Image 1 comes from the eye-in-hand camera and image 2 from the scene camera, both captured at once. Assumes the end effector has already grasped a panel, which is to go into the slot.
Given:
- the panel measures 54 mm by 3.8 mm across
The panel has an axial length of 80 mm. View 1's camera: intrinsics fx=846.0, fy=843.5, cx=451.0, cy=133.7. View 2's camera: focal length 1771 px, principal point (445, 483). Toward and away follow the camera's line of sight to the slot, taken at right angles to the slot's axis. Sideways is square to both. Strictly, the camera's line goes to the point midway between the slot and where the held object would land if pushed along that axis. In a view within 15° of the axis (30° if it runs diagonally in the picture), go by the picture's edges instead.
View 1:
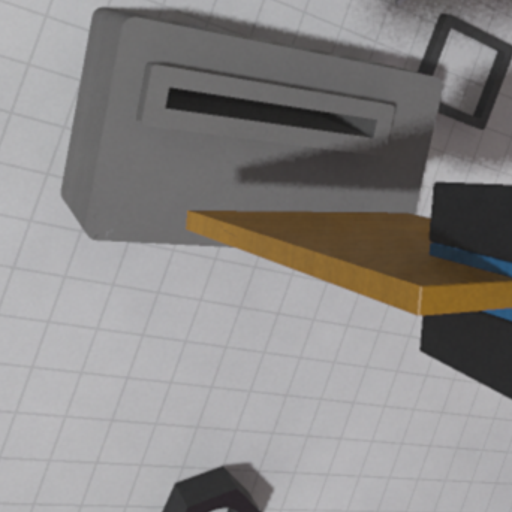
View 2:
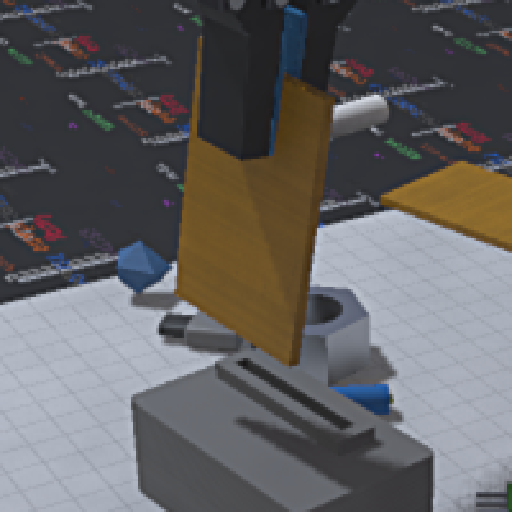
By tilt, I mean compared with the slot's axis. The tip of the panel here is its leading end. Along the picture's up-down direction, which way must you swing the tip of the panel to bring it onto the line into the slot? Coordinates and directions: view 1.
Upward
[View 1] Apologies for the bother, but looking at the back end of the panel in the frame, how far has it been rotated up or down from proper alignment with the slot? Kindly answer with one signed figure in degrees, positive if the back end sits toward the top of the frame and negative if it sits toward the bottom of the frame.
+9°
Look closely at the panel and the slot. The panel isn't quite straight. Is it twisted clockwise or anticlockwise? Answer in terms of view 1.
anticlockwise
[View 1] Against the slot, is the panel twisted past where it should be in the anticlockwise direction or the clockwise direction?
anticlockwise
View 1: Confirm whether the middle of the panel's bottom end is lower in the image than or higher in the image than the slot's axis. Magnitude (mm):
18.3 mm lower
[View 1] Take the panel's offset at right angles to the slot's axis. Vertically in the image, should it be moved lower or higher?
Higher
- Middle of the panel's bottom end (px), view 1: (305, 220)
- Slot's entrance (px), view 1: (279, 114)
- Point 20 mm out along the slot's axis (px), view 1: (312, 129)
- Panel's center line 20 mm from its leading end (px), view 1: (353, 233)
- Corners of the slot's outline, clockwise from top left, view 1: (169, 87), (377, 119), (373, 138), (165, 108)
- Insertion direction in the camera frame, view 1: [-0.55, -0.19, 0.81]
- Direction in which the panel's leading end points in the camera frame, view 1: [-0.62, -0.05, 0.78]
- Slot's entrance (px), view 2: (292, 392)
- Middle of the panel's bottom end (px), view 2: (234, 329)
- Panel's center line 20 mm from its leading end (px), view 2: (242, 266)
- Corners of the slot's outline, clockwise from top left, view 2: (233, 362), (246, 357), (355, 424), (341, 430)
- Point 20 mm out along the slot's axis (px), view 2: (290, 335)
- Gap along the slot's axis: 28.0 mm
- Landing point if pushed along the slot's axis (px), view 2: (239, 411)
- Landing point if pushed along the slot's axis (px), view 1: (259, 189)
